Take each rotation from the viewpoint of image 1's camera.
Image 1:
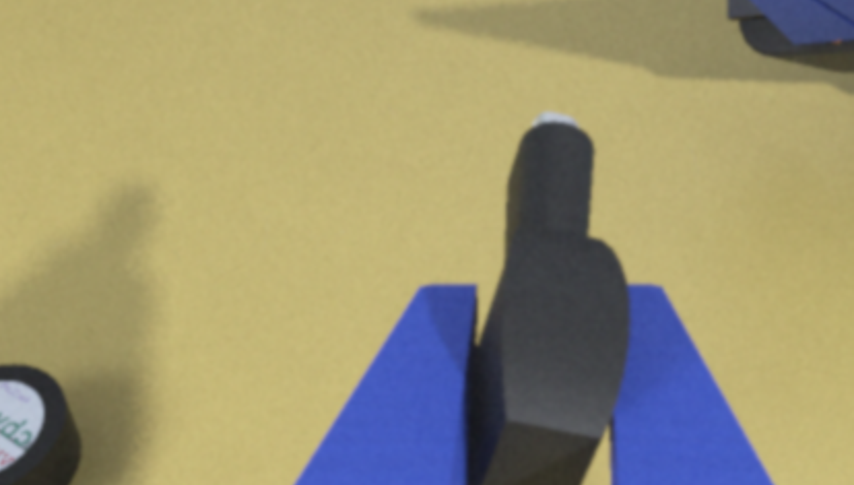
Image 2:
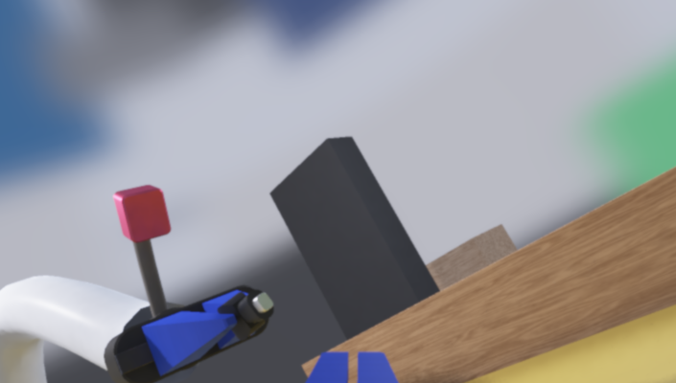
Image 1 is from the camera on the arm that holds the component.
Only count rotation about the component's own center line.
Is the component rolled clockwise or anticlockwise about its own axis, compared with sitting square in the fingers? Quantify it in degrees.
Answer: 15 degrees clockwise

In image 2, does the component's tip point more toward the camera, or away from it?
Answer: Toward

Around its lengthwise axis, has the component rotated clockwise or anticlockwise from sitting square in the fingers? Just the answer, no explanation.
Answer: Clockwise
